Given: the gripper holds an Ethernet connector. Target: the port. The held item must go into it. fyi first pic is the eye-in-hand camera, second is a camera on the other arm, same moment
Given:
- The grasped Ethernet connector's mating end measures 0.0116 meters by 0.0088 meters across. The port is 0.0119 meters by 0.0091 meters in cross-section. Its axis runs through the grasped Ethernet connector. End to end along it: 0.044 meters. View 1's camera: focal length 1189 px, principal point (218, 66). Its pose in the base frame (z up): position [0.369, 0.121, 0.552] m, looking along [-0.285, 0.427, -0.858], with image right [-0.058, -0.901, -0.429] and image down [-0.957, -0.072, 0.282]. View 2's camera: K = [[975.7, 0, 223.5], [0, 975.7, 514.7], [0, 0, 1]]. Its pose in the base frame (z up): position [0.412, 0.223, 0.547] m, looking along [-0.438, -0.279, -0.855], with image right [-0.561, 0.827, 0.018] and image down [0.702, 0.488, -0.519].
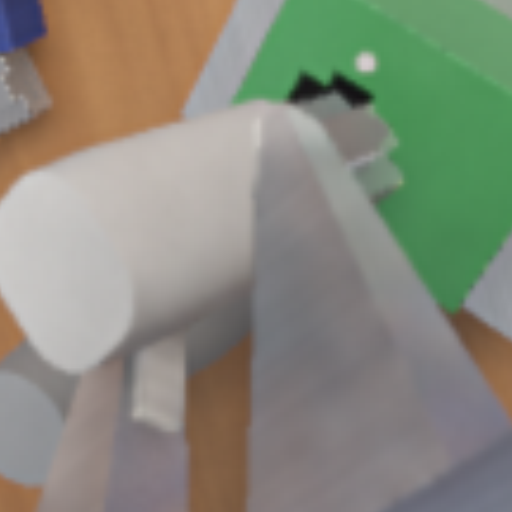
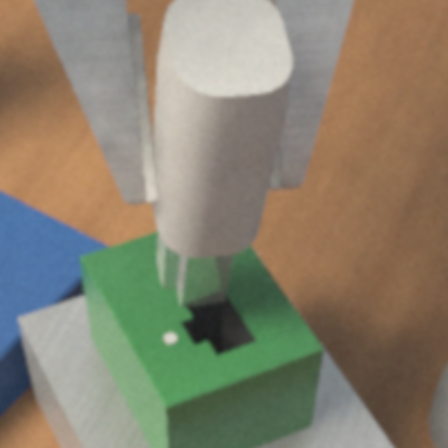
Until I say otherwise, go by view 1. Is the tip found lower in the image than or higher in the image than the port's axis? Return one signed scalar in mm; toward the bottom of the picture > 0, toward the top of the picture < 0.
0.1
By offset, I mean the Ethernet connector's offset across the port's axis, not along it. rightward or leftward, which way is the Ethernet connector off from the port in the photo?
rightward
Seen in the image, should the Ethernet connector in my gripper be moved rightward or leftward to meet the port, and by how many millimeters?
Leftward, 5.0 mm
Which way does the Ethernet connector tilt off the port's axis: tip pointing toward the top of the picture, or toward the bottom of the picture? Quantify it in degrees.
6 deg down
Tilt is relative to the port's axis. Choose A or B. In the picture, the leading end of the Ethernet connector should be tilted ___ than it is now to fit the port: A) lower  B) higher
B
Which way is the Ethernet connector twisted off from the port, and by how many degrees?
Clockwise, 14°
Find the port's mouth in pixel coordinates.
(332, 122)
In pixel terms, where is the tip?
(352, 153)
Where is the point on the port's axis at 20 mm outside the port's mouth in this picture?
(261, 187)
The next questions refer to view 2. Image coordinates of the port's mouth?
(220, 322)
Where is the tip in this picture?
(195, 271)
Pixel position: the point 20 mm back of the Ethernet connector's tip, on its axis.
(207, 186)
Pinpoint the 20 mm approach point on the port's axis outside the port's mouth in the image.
(222, 222)
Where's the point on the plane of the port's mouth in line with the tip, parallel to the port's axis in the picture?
(195, 306)
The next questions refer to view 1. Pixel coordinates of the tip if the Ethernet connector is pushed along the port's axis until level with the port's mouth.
(375, 130)
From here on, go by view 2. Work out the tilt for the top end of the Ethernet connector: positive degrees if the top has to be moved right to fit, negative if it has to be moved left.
-5°
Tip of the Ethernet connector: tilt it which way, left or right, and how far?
5° to the right
